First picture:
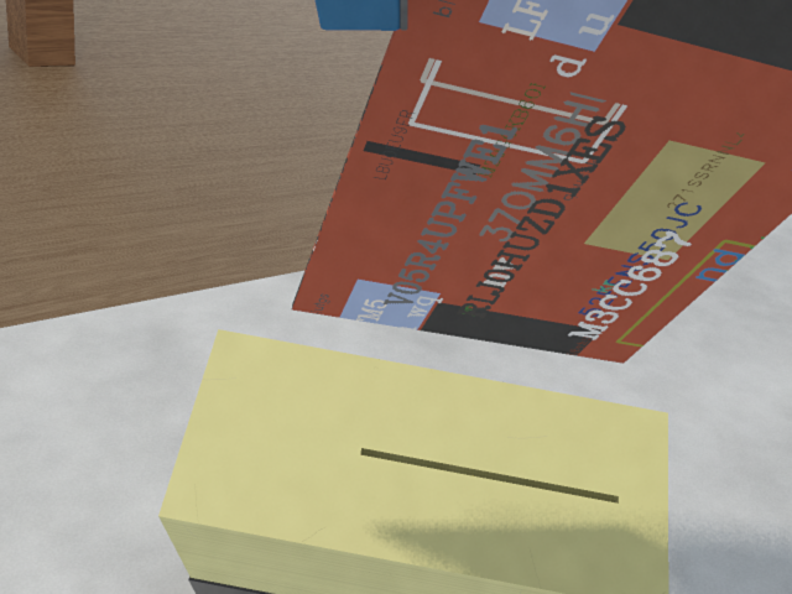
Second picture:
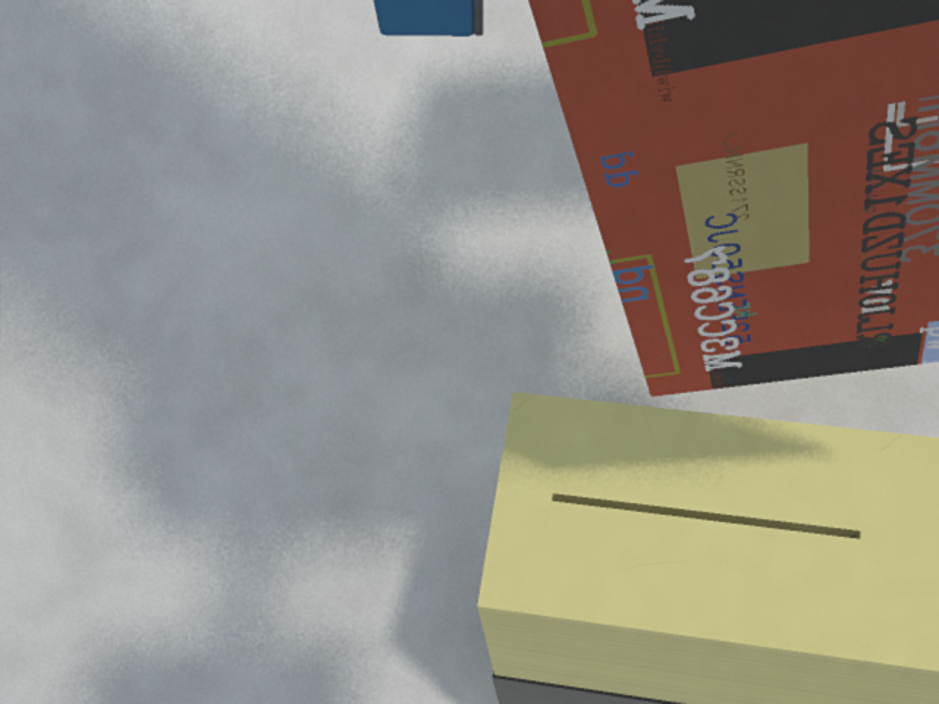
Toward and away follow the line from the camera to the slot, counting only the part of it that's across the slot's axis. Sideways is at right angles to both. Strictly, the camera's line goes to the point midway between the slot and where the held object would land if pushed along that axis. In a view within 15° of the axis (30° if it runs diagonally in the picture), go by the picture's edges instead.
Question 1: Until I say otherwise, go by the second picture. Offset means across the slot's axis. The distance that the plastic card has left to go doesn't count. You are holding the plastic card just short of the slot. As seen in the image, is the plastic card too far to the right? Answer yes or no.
Yes
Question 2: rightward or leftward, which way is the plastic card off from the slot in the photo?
rightward
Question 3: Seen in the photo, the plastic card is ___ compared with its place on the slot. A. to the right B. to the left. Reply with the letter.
A
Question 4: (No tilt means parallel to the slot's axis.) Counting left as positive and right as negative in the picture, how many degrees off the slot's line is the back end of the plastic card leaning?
10°
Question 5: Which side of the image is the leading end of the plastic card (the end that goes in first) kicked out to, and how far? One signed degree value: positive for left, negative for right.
-10°
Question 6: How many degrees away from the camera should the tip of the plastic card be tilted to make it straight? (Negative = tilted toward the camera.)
-6°
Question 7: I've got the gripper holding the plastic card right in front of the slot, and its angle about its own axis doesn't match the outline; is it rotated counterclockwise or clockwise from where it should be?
It's rotated 9° counterclockwise from where it should be.
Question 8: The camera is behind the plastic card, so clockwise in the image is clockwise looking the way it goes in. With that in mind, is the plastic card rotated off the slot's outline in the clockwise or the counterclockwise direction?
It's rotated off in the counterclockwise direction.
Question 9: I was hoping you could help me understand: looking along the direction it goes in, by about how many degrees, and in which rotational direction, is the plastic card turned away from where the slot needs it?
9° counterclockwise
